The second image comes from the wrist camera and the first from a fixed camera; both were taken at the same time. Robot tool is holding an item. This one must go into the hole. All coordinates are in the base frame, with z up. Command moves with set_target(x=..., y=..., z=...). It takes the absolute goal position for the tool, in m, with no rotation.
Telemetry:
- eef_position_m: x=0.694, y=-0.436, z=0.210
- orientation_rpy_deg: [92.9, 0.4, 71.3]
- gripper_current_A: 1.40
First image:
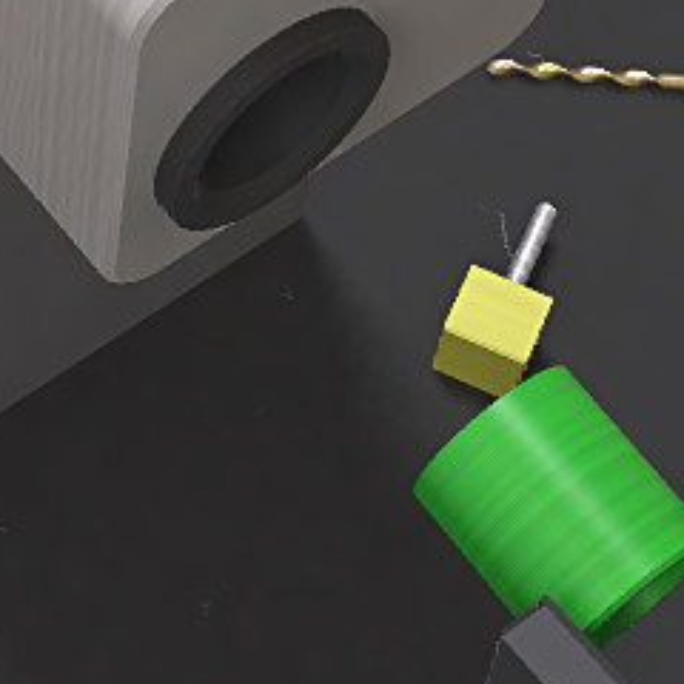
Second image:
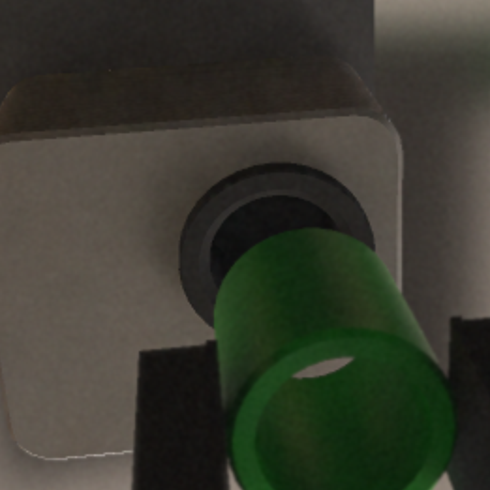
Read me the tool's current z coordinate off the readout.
0.210 m
